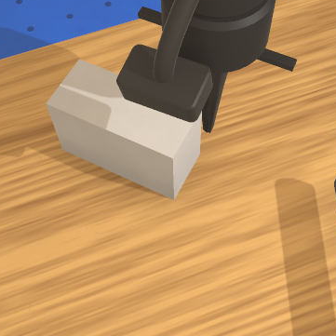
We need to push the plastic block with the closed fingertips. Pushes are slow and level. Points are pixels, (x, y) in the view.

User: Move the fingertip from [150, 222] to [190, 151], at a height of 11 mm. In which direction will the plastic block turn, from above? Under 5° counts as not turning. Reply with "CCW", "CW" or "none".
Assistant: CCW
